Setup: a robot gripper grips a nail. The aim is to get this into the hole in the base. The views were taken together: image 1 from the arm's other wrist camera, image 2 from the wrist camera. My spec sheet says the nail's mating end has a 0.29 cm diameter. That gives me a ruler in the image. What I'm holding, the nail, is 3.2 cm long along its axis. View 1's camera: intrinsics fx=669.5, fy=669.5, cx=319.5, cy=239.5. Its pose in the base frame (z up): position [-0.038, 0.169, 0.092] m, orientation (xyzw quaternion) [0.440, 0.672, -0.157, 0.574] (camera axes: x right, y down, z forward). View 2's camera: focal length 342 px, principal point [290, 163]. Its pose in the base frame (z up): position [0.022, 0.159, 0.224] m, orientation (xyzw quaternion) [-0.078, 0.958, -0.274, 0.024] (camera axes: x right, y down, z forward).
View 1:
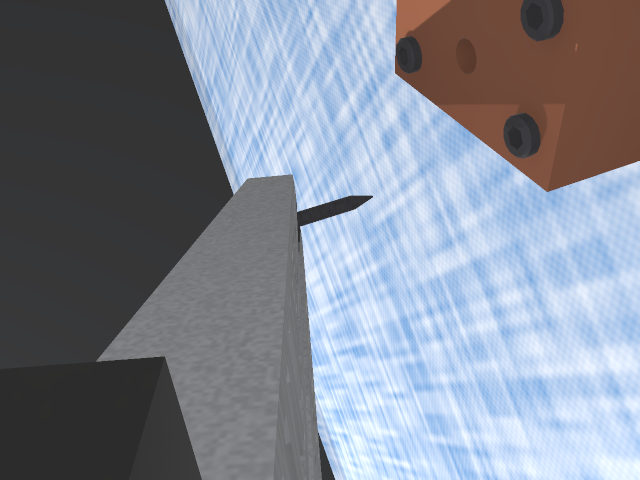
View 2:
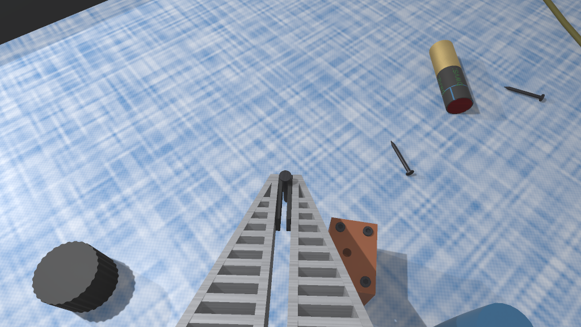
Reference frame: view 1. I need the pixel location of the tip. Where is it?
[372, 196]
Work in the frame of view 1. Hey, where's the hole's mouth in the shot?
[465, 56]
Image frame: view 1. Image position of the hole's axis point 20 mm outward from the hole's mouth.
[334, 89]
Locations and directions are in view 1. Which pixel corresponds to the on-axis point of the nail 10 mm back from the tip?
[326, 210]
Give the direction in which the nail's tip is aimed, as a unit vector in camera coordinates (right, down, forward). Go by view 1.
[0.91, -0.29, 0.29]
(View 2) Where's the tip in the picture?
[286, 202]
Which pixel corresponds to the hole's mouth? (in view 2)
[347, 252]
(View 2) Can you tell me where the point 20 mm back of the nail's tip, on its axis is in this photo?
[285, 186]
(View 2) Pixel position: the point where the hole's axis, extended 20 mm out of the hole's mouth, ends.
[352, 240]
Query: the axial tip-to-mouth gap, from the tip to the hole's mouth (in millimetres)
1.9
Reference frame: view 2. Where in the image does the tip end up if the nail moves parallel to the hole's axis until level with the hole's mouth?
[286, 203]
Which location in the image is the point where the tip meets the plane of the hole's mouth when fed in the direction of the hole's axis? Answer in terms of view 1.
[381, 193]
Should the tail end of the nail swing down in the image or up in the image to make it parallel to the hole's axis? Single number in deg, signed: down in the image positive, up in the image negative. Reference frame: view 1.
0
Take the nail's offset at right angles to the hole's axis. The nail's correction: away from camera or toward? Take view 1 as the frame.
Toward the camera.
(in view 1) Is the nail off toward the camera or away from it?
away
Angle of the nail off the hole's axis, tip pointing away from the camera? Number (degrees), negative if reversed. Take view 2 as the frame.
0
